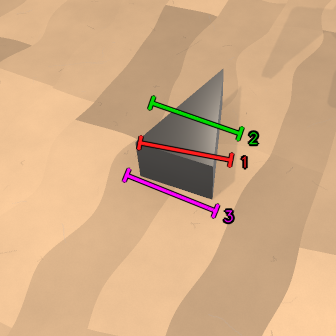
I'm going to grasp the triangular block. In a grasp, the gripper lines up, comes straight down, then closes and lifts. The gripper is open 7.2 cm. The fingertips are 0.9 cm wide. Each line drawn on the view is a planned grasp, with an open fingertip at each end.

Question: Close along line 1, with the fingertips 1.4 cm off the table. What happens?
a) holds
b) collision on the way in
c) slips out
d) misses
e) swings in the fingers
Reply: a
